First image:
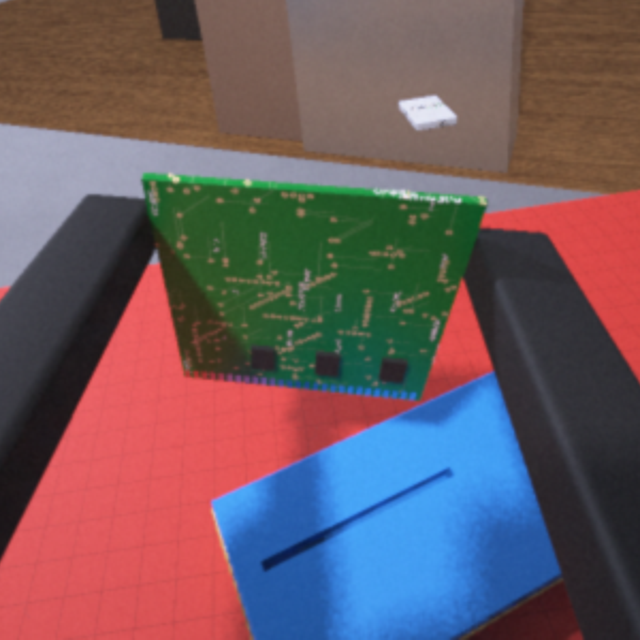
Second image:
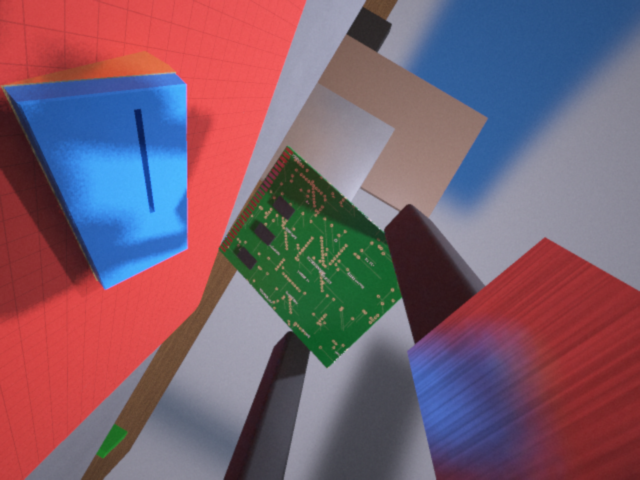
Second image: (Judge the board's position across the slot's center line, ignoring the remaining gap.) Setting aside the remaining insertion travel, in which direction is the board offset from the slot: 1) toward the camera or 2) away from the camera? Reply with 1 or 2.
2
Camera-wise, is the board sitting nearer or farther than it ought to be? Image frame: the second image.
farther
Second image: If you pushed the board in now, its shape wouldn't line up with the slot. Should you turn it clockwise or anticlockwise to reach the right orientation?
Turn it anticlockwise.
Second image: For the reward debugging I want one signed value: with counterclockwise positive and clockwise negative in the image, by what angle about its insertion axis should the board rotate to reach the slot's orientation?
29°
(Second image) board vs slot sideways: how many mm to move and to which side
22.3 mm, left
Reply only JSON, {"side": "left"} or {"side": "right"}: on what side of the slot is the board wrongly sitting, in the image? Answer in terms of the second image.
{"side": "right"}
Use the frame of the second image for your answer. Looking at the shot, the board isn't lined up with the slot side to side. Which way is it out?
Right
